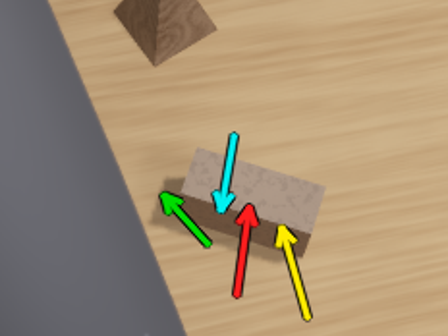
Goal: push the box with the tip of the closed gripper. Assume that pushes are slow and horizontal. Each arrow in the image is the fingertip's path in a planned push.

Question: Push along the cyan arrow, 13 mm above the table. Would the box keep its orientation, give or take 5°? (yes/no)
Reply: no
